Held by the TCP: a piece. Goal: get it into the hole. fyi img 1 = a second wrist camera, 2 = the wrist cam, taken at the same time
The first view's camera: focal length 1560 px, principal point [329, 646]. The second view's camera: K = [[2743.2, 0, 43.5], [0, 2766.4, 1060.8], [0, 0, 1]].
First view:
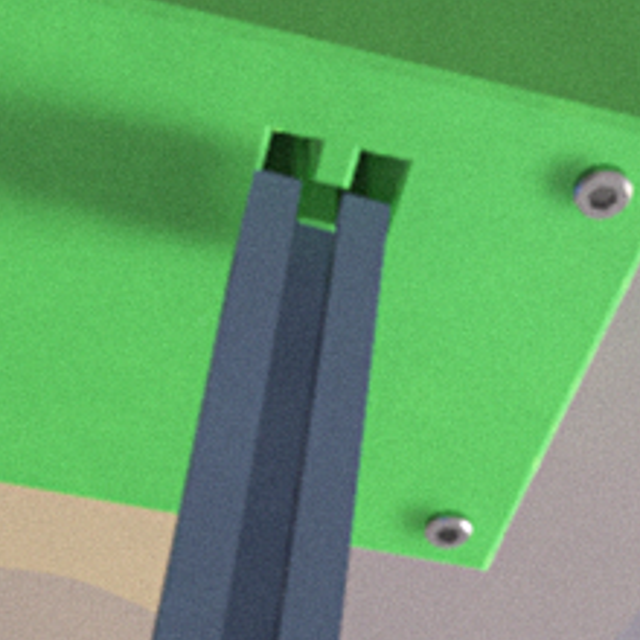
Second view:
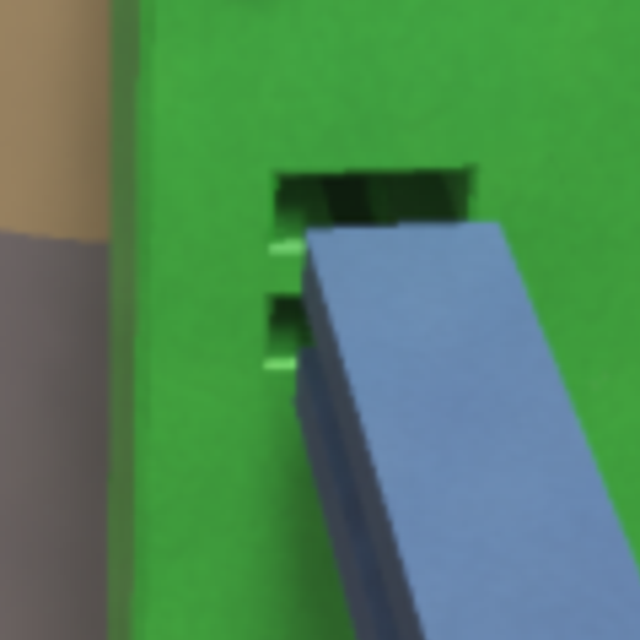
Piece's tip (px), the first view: [306, 242]
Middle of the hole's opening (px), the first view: [322, 205]
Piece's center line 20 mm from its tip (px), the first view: [273, 439]
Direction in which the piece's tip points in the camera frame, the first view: [0.09, -0.78, 0.61]
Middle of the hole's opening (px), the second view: [368, 270]
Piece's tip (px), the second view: [393, 315]
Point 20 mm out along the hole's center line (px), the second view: [421, 450]
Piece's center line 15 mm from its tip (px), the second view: [446, 475]
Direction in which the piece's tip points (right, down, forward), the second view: [-0.07, -0.69, 0.72]
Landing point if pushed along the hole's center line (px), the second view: [385, 286]
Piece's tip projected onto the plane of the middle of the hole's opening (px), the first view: [307, 213]
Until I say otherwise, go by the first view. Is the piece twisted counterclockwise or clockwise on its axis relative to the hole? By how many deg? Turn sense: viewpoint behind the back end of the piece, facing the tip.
0°
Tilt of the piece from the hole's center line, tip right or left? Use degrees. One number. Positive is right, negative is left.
5
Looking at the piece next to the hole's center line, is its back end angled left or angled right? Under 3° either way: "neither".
Left
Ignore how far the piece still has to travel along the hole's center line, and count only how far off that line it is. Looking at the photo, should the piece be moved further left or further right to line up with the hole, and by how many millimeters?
Further right, 1 mm
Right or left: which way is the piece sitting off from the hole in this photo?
left
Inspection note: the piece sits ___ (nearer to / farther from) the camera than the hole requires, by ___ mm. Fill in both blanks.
Farther from, 1 mm
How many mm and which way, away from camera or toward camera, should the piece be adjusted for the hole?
1 mm toward the camera.
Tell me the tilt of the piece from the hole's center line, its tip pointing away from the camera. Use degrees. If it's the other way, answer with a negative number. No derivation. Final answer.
-1
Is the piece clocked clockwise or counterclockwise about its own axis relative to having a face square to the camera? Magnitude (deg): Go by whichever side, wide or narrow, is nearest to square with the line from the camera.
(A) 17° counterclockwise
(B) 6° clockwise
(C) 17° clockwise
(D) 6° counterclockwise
B
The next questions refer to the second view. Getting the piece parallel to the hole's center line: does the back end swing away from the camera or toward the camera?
Toward
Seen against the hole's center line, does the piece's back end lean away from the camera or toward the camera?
Away
